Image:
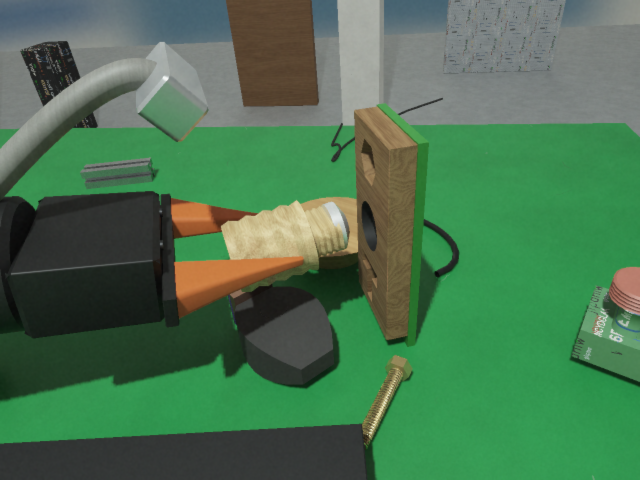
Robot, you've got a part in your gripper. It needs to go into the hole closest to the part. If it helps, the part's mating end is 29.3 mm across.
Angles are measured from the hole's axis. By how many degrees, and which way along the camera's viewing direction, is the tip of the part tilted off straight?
2° away from the camera

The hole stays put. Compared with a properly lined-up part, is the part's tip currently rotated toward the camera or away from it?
The tip is rotated 2° away from the camera.

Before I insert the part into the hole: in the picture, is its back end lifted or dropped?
Dropped

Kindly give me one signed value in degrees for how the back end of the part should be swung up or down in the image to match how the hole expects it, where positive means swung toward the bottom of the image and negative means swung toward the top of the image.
-7°

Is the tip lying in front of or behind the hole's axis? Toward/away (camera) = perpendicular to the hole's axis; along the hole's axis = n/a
behind

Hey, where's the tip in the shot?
(344, 223)

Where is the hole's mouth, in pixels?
(368, 226)

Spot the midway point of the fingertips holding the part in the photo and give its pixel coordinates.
(293, 238)

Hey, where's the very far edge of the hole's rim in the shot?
(362, 227)

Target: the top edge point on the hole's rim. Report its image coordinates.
(364, 200)

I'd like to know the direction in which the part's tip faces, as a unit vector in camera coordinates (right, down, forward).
[0.94, -0.30, 0.17]

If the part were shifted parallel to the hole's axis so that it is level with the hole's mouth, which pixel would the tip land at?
(364, 219)
